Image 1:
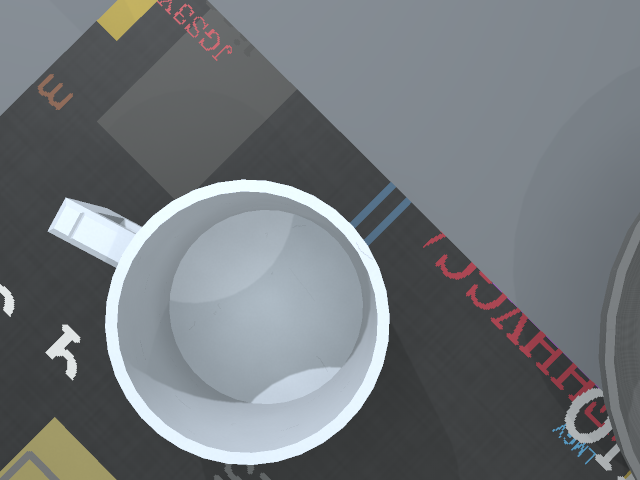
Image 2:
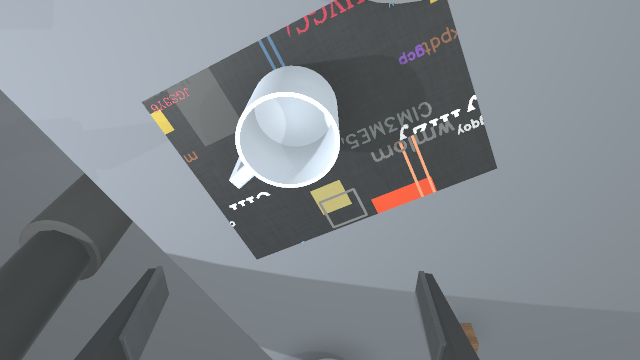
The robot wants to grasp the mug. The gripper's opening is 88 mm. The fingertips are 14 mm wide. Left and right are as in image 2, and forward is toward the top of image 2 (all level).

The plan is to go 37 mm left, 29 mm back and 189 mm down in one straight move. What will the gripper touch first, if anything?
Nothing
